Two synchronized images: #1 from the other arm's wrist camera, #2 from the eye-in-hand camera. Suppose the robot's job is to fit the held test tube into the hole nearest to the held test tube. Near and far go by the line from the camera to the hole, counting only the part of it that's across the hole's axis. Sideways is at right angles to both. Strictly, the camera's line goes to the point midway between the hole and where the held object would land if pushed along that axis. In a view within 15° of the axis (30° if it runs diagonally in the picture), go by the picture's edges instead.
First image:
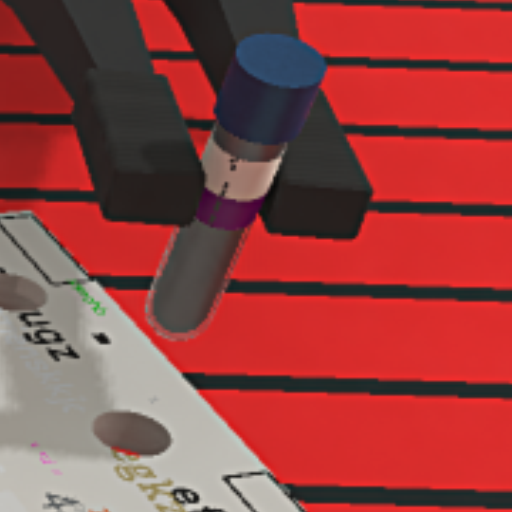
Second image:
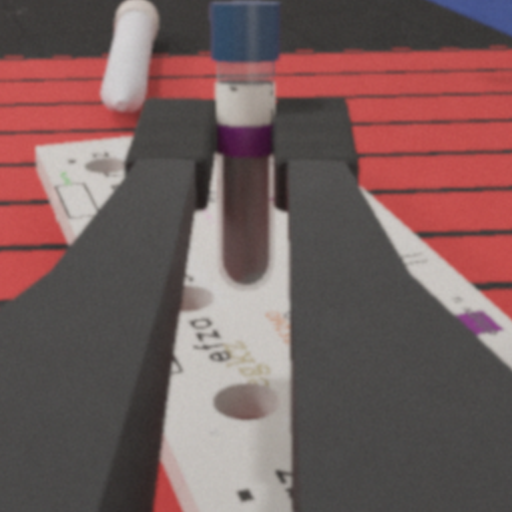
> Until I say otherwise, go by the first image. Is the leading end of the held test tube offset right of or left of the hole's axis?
Right

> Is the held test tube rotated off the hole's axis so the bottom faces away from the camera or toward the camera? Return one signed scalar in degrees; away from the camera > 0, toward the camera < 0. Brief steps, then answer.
Bottom at (170, 330)
30 mm back along its center line: (248, 139)
If it were straight, that would be at (239, 113)
The difference has a component of 19.5 px toward the camera
At about 3.87 px/mm, that's 19.5 / 3.87 = 5.0 mm
Its back end leans asin(5.0 / 30) = 10° that way, so its bottom points away from the camera
=> +10

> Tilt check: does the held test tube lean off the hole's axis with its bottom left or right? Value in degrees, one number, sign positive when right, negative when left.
-4
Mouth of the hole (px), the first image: (131, 433)
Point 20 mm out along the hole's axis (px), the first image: (172, 302)
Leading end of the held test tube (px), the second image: (246, 289)
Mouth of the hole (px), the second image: (246, 401)
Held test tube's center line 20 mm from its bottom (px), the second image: (245, 152)
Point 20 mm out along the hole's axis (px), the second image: (246, 278)
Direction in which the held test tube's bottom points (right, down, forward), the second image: [0.00, 0.99, 0.17]
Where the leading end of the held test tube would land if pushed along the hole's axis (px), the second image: (246, 393)
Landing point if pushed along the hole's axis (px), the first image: (135, 442)
